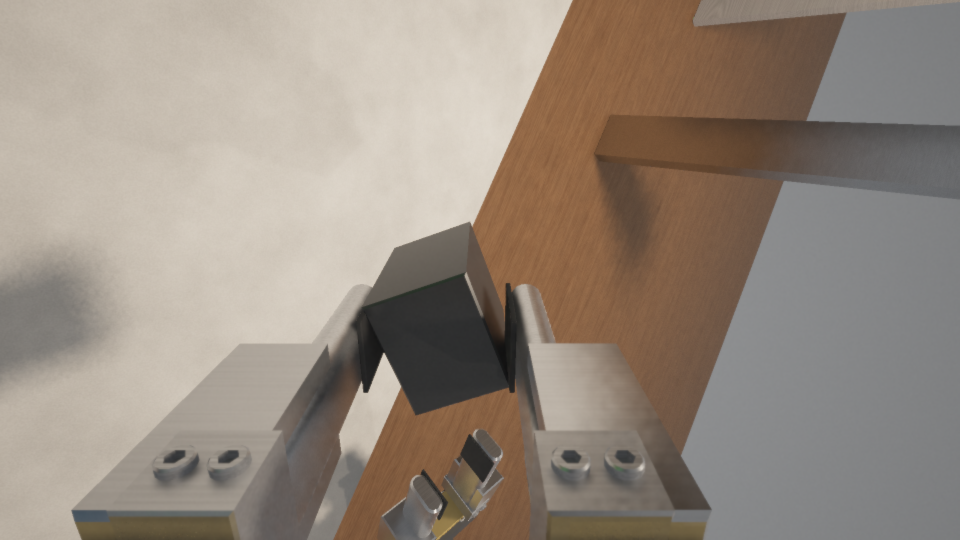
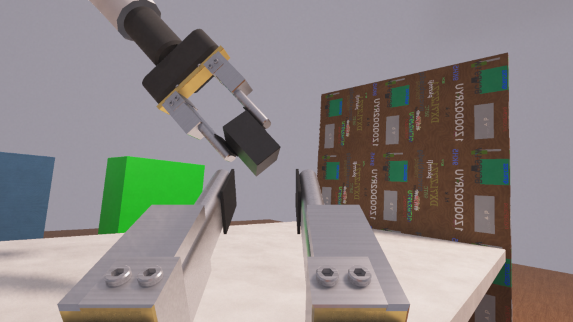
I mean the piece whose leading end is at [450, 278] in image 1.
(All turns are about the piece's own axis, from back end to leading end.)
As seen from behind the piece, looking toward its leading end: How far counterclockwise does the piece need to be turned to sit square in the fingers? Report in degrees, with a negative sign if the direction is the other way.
-19.8
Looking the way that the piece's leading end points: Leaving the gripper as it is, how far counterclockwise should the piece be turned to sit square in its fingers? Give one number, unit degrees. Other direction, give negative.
-19.8
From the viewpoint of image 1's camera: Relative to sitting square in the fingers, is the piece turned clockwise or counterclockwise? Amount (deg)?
Counterclockwise, 19.8°
